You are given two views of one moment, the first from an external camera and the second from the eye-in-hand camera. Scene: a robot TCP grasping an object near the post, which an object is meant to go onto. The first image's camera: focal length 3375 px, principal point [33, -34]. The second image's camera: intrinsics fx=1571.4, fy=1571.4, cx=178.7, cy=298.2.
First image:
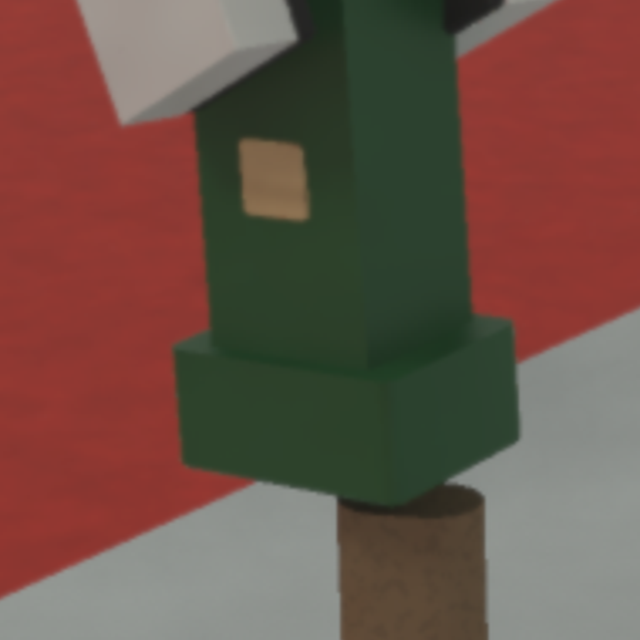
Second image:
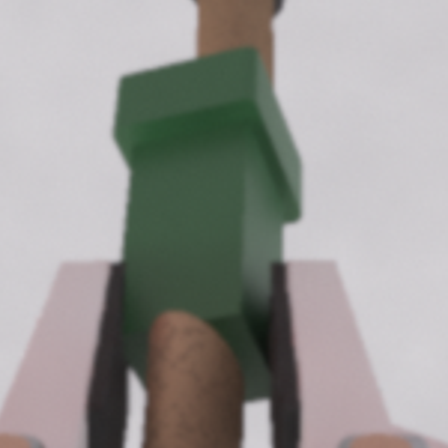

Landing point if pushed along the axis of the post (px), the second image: [212, 103]
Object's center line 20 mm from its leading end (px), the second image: [205, 249]

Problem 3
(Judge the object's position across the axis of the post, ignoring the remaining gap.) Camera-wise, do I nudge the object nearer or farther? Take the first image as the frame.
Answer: nearer

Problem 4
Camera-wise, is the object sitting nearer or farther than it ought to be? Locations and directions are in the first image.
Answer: farther
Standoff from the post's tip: 3.0 mm
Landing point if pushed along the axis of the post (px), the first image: [352, 493]
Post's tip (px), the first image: [410, 498]

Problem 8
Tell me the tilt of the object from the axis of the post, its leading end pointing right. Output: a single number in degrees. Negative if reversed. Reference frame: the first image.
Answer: 2

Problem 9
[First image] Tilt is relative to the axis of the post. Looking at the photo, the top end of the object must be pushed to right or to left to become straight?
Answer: right
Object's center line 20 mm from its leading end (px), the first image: [332, 184]
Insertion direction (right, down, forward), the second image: [0.03, -0.77, 0.64]
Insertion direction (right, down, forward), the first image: [0.05, 0.98, 0.19]
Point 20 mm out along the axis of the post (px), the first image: [401, 229]
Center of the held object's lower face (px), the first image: [351, 453]

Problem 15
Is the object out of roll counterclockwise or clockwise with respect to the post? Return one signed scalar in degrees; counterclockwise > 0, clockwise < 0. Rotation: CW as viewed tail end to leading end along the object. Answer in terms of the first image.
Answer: -21

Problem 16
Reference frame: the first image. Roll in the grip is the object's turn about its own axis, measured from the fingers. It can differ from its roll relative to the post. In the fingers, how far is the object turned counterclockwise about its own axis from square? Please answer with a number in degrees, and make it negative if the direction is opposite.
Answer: 18
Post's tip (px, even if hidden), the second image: [234, 125]
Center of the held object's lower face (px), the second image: [212, 121]
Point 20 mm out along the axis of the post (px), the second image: [234, 253]
